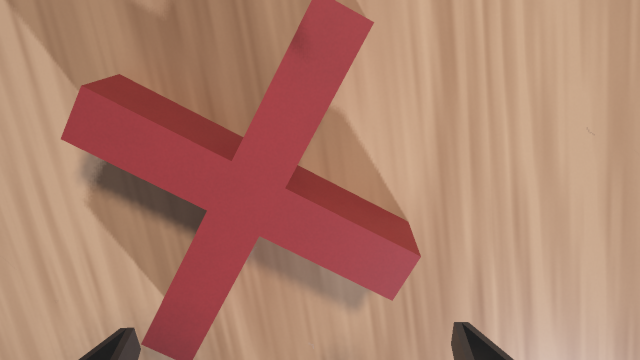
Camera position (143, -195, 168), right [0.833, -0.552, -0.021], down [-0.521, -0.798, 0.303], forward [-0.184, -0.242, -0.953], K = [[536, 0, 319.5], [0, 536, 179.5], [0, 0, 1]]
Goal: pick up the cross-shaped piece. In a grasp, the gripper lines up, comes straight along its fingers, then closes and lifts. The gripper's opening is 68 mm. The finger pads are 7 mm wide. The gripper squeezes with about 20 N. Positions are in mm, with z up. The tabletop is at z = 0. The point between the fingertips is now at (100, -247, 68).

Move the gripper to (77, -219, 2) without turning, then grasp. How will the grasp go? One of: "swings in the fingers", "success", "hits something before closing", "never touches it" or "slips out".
hits something before closing
